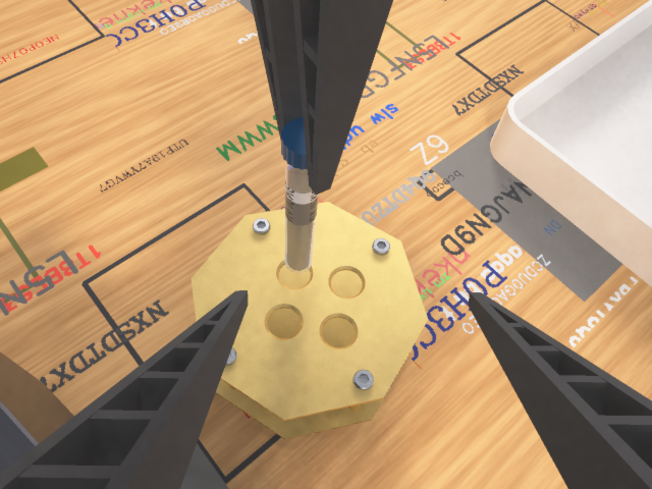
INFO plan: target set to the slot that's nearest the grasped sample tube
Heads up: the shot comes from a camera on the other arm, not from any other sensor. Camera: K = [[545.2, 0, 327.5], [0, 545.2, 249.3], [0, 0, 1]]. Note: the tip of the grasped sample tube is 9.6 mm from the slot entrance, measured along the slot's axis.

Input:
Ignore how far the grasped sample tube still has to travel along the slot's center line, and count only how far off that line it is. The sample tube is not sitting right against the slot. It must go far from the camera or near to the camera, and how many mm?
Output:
Far from the camera, by 1 mm.
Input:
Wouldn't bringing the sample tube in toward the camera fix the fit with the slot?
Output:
No
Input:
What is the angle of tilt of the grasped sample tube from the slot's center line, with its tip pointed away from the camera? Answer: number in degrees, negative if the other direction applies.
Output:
2
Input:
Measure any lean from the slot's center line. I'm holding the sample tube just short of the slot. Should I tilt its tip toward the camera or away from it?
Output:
Toward the camera.
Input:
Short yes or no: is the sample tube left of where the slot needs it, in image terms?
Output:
No
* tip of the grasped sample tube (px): [298, 262]
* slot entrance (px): [294, 273]
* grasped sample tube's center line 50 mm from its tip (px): [303, 171]
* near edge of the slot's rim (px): [294, 287]
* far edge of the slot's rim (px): [294, 259]
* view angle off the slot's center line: 28°
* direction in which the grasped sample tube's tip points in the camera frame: [-0.07, 0.47, 0.88]
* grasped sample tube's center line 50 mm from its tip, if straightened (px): [299, 165]
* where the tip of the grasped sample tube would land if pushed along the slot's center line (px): [298, 276]
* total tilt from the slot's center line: 2°
